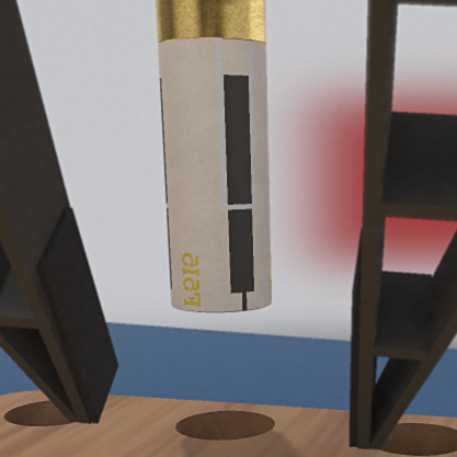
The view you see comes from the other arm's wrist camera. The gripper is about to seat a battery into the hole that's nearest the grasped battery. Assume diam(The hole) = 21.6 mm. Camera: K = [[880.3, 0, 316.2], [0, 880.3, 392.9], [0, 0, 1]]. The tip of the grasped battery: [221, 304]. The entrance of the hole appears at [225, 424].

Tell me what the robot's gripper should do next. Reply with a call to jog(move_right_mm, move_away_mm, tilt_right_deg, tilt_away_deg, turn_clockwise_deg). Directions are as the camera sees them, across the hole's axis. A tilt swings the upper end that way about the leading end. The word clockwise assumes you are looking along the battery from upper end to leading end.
jog(-0.1, -0.1, 0, 0, 0)
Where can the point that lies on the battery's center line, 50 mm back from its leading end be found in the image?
[212, 49]
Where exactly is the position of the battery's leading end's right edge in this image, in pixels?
[271, 303]
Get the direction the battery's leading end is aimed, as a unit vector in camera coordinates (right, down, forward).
[0.01, 0.96, 0.26]
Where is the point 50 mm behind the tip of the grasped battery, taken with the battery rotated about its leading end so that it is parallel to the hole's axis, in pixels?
[212, 49]
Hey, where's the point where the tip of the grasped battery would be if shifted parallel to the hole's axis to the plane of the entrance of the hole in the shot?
[226, 424]
